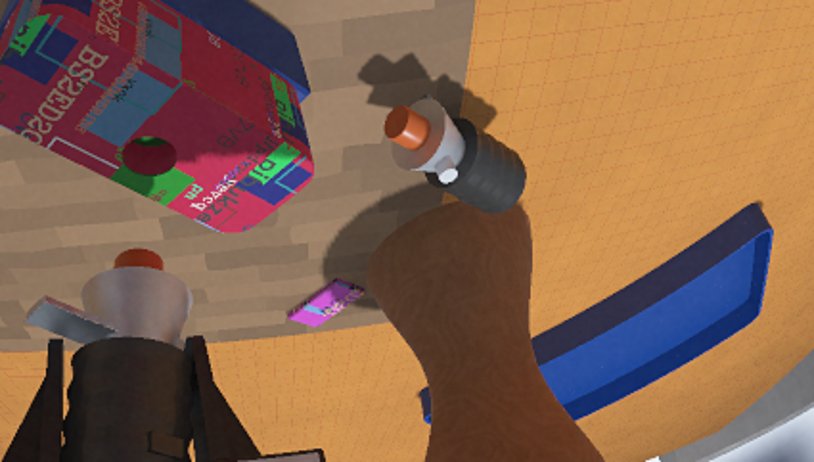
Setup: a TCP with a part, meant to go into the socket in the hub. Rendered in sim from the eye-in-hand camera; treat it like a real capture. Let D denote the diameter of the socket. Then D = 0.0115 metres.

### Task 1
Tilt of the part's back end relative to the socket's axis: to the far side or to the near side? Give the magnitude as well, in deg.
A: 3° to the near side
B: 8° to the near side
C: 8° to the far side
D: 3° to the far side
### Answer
A
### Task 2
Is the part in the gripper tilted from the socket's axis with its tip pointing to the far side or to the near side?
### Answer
far side
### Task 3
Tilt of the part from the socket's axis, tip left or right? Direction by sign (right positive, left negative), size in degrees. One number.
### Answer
0
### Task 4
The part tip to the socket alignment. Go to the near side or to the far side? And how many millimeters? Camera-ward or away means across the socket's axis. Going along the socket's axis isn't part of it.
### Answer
near side, 12.6 mm
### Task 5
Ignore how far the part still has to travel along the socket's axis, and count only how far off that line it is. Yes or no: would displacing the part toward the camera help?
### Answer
Yes
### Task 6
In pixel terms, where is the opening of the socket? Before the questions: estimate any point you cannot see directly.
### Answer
(149, 157)
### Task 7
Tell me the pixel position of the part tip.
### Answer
(139, 263)
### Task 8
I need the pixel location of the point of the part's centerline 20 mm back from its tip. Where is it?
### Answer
(133, 349)
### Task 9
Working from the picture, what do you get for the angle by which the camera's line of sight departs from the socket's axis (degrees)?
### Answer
45°
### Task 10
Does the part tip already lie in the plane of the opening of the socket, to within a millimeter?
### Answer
no
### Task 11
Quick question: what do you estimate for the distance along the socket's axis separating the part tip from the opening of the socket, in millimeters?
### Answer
17.7 mm
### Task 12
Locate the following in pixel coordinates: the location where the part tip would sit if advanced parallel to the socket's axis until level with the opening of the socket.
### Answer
(142, 197)
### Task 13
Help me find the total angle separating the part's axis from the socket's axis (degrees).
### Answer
3°
